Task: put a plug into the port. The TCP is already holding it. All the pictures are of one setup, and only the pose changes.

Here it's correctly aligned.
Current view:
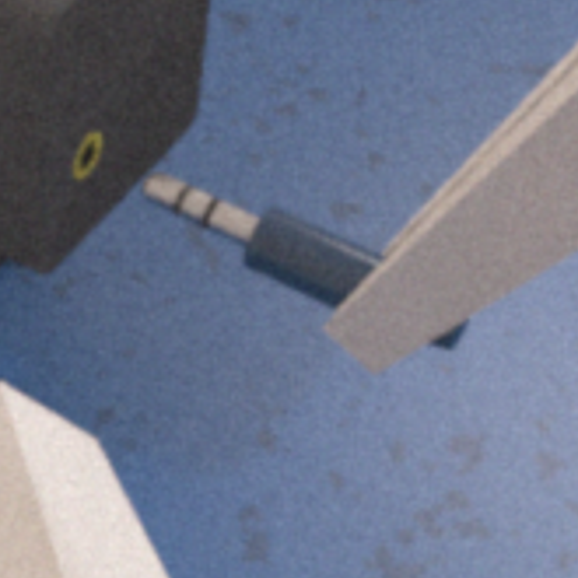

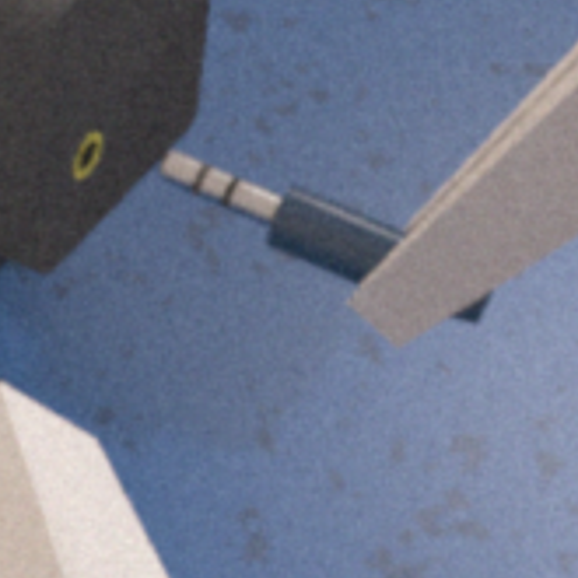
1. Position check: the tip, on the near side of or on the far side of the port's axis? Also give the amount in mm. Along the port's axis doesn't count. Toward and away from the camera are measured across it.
0 mm
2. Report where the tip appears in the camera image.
(163, 163)

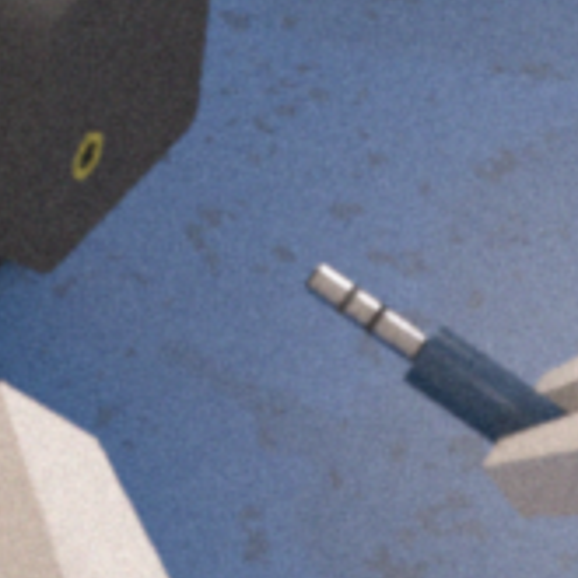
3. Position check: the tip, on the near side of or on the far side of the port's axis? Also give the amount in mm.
Far side, 1 mm
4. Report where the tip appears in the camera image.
(312, 274)

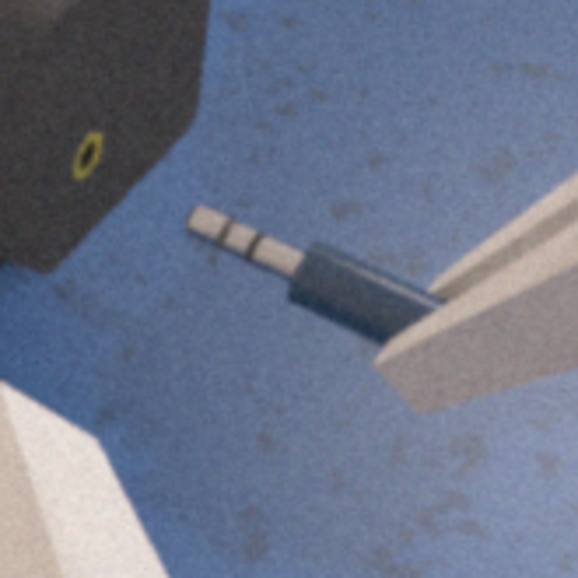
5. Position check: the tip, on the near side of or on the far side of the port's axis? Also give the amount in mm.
Far side, 1 mm
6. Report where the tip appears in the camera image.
(190, 217)

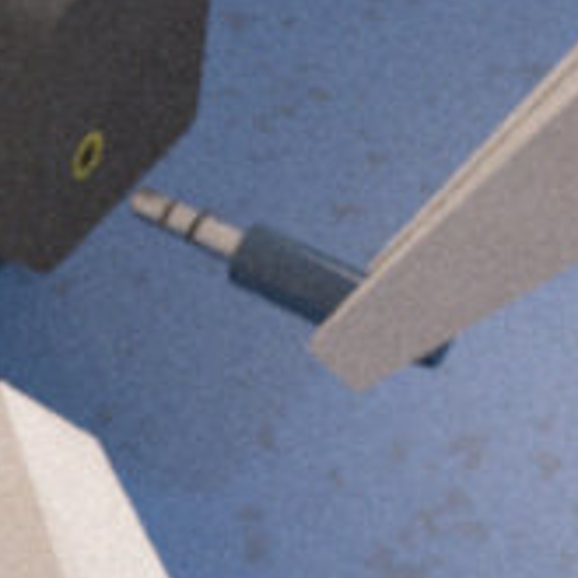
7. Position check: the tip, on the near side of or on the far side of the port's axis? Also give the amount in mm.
Near side, 1 mm
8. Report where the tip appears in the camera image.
(135, 198)

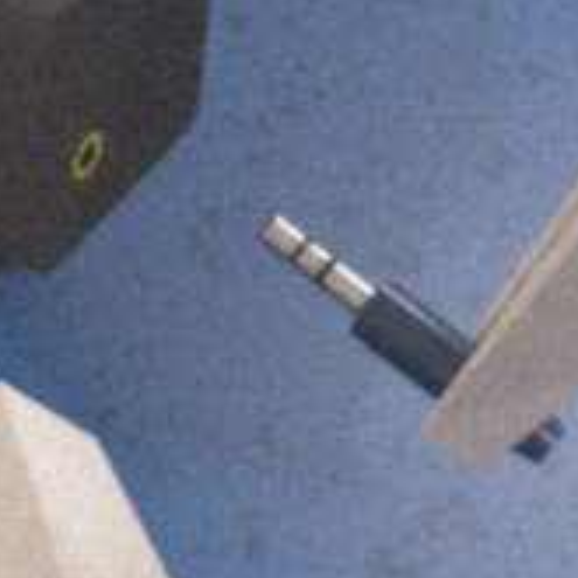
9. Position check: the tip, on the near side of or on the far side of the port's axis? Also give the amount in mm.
Far side, 1 mm
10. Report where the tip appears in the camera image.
(267, 226)

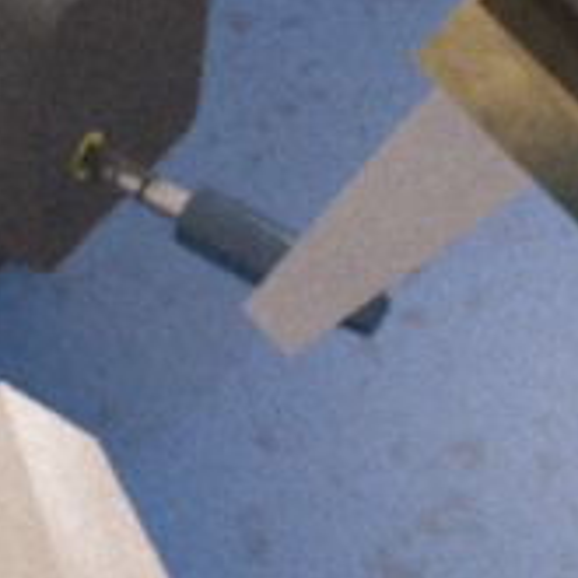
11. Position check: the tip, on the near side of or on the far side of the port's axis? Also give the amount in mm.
0 mm
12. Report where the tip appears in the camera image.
(89, 156)

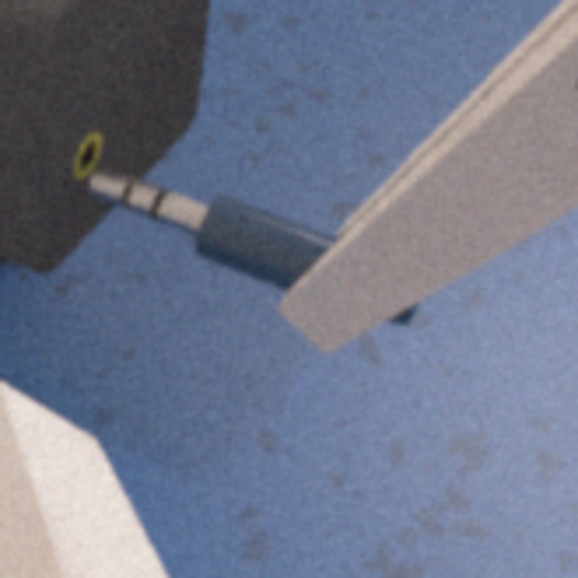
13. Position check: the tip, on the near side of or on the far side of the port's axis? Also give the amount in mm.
Near side, 2 mm
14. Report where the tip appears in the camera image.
(93, 178)
